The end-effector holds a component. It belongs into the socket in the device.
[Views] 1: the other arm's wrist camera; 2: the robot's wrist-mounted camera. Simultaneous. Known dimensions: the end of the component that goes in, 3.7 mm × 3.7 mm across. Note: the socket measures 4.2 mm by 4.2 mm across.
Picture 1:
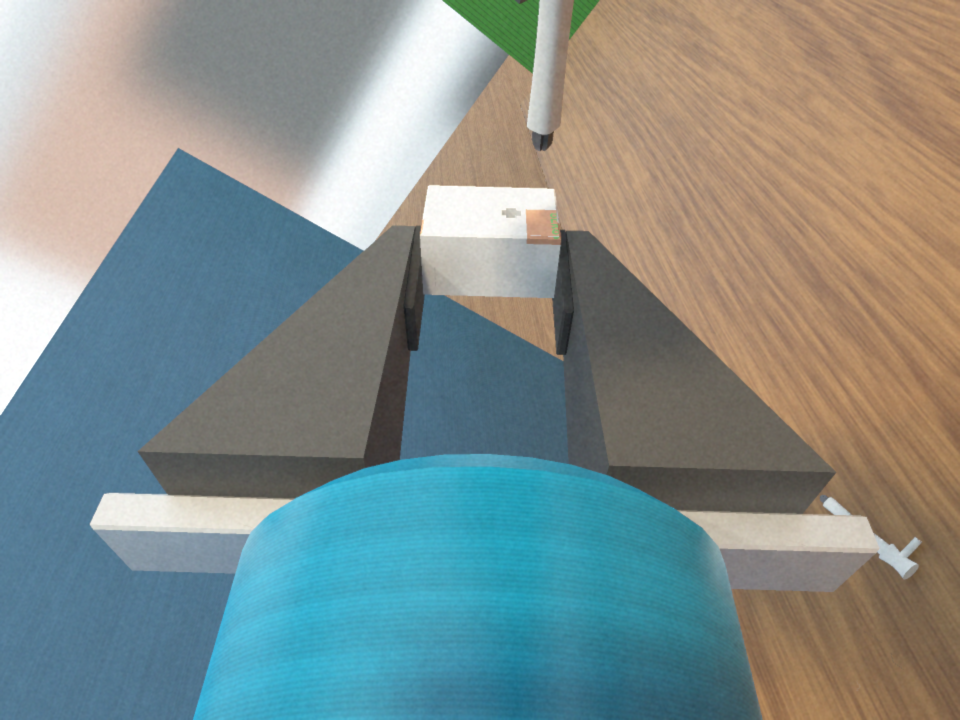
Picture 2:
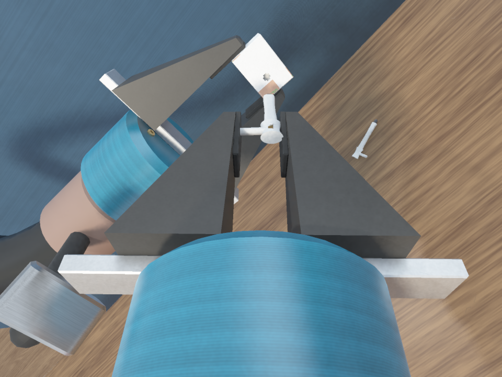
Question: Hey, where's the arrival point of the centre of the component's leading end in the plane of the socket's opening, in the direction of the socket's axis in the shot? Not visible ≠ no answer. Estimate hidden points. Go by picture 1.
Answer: (534, 226)
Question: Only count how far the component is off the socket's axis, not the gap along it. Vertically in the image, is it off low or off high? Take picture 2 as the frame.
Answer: Low
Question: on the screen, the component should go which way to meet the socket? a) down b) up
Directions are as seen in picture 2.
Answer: b
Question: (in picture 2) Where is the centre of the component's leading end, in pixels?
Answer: (268, 96)
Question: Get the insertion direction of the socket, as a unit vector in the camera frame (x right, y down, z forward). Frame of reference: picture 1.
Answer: [-0.02, 0.72, 0.69]
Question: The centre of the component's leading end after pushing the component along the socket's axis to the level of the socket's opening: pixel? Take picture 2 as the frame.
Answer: (265, 89)
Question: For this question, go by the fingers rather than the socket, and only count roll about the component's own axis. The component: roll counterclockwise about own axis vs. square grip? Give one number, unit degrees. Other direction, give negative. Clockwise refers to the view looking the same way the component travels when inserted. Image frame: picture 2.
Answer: 2.1
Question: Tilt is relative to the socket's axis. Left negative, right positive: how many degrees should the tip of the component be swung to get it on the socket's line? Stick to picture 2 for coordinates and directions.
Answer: -5.3°
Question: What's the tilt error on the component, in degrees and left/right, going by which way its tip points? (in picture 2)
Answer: 5.3° right
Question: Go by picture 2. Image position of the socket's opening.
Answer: (266, 77)
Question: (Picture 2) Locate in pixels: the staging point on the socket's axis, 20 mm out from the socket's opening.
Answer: (271, 83)
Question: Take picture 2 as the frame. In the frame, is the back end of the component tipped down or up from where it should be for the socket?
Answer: down
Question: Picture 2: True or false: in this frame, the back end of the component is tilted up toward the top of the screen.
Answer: False
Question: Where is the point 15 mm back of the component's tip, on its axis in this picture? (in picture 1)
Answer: (549, 72)
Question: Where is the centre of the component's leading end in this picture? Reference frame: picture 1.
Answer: (541, 147)
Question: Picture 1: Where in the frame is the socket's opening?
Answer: (511, 213)
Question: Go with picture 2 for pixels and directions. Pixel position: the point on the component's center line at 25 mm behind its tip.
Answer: (269, 112)
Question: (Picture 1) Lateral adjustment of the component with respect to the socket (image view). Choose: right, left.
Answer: Left
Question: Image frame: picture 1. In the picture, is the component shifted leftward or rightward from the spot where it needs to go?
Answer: It's shifted rightward.
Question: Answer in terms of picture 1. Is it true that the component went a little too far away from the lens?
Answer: No
